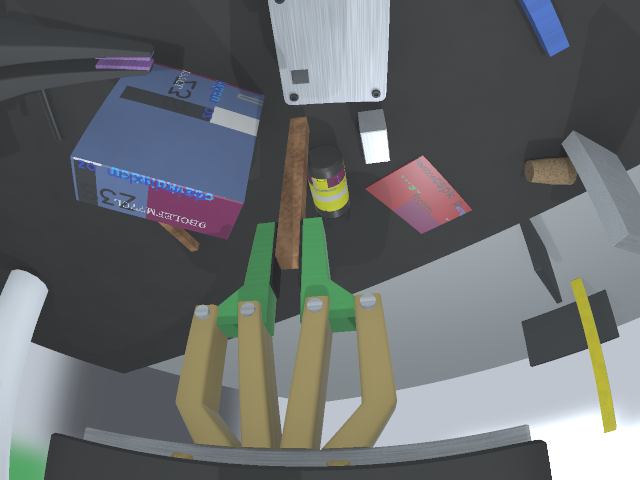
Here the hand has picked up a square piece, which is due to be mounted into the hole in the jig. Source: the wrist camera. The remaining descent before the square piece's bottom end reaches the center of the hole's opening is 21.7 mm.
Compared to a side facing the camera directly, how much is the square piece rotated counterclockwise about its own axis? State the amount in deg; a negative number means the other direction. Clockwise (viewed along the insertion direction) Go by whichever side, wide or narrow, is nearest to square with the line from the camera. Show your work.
Across its tip, its midline runs from (293,124) to (307,122)
Square to the camera, that would run from (292,123) to (307,124)
So it's rolled about 15° counterclockwise
So: 15

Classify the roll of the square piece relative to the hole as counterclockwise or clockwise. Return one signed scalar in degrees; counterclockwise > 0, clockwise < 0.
4

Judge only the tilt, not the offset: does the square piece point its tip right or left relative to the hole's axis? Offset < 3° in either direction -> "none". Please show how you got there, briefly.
Tip at (300,123)
50 mm back along its center line: (294,193)
If it were straight, that would be at (294,200)
The difference has a component of 1.0 px left
At about 2.49 px/mm, that's 1.0 / 2.49 = 0.4 mm
Its rear end leans asin(0.4 / 50) = 0° that way
So: none

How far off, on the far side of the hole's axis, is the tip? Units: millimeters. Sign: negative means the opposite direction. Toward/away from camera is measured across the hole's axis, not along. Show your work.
Tip at (300,123), hole at (300,76)
Gap along the axis ≈ 21.7 mm
Pushed straight in, it lands at (301,99)
Its miss has a component of 22.3 px farther from the camera
Scale that way ≈ 1.55 px/mm
Offset = 22.3 / 1.55 = 14.4 mm
So: 14.4

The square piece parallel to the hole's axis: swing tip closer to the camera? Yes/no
Yes

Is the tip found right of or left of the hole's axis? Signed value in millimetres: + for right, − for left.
1.9

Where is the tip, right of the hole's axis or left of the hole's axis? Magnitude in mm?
Right, 1.9 mm
